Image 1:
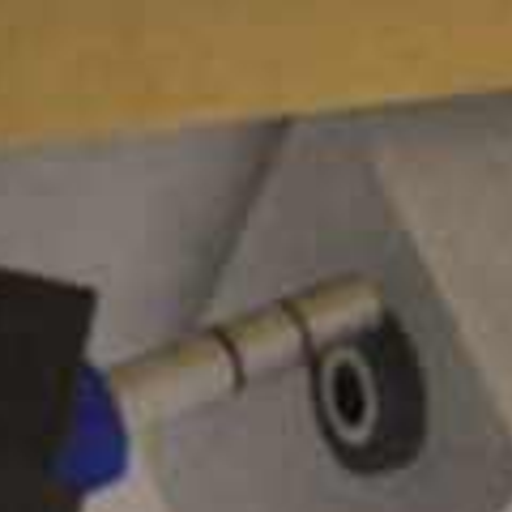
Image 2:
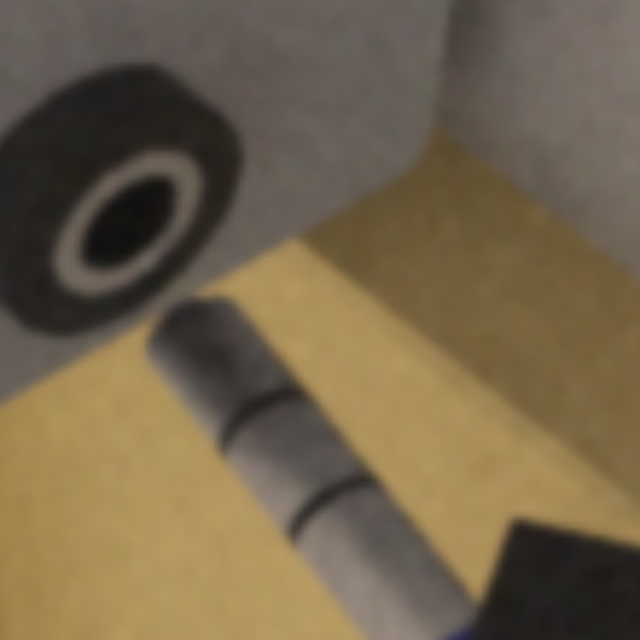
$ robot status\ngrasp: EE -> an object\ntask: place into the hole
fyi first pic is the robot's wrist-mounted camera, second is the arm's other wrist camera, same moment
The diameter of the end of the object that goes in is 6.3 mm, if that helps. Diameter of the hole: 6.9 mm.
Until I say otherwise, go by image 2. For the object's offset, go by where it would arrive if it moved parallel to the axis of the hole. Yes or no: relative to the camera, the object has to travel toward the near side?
Yes
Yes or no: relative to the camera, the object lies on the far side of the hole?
Yes
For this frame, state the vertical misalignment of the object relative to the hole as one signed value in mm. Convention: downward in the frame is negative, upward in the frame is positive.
-2.4 mm
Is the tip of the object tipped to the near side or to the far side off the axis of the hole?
Far side
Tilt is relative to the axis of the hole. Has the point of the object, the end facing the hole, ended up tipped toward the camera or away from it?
Away from it
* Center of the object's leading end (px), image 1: (365, 301)
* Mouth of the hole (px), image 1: (348, 394)
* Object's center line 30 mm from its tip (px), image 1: (88, 415)
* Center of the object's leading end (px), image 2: (185, 322)
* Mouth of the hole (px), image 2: (129, 223)
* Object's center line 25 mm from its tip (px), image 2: (417, 613)
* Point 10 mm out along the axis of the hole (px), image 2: (259, 329)
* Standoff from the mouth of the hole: 0.6 mm
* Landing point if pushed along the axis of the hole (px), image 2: (177, 316)
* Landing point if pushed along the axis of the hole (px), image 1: (371, 300)
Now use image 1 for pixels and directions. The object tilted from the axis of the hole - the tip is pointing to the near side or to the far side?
Far side
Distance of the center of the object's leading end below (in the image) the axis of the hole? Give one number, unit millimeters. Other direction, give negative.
-8.4
